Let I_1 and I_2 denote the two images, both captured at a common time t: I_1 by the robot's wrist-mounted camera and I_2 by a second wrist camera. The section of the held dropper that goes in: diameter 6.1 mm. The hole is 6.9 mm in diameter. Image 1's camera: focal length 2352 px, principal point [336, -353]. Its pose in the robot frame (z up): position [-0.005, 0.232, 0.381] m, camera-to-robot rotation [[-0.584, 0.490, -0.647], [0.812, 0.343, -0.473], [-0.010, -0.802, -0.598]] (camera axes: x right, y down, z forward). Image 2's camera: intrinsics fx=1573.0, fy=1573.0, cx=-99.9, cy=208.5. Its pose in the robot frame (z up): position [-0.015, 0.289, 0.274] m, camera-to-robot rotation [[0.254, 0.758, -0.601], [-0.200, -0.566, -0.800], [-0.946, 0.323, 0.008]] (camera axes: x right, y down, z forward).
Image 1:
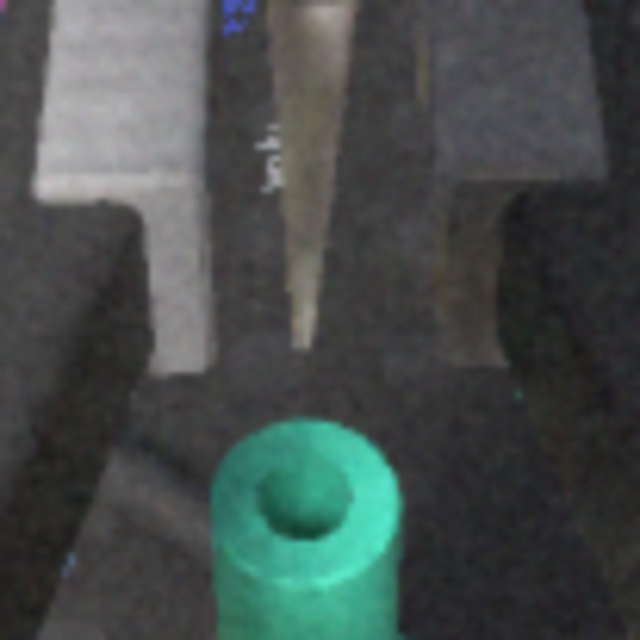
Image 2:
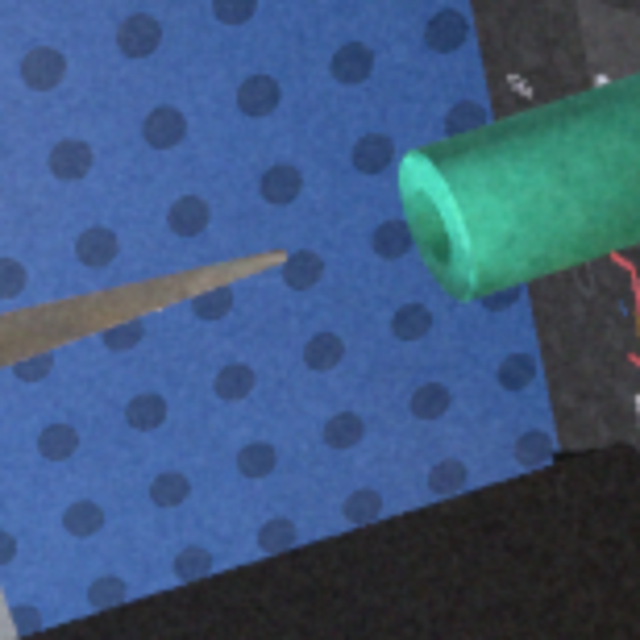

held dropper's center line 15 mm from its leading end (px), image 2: [120, 304]
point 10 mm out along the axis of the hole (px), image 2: [320, 265]
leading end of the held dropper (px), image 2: [284, 254]
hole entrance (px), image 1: [304, 497]
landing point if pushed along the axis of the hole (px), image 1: [306, 443]
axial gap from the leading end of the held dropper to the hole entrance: 11.7 mm

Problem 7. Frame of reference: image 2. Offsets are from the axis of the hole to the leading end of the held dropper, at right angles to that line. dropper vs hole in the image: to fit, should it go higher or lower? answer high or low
low

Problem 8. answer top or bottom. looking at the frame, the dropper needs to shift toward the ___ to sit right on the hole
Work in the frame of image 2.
bottom
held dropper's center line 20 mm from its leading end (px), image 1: [308, 146]
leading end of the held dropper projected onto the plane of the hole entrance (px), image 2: [411, 211]
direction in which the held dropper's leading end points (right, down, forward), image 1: [-0.02, 0.81, 0.59]
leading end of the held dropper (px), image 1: [303, 342]
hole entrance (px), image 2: [432, 227]
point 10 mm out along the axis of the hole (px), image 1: [302, 412]

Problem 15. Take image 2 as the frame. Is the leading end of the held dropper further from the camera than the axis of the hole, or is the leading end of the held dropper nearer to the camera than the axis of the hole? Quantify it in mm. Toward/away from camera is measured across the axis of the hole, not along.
4.1 mm further

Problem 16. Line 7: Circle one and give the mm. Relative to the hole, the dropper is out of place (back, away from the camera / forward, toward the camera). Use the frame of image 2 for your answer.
Back, away from the camera, 4.1 mm

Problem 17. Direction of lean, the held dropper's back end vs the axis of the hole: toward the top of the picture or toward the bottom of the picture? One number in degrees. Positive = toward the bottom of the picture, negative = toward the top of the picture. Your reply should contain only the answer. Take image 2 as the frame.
-2
